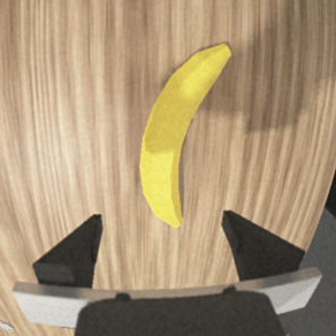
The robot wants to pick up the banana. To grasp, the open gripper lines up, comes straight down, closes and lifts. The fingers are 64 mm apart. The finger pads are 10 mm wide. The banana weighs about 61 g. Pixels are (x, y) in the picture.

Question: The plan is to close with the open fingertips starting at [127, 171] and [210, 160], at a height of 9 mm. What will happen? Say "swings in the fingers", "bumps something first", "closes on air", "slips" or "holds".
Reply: holds
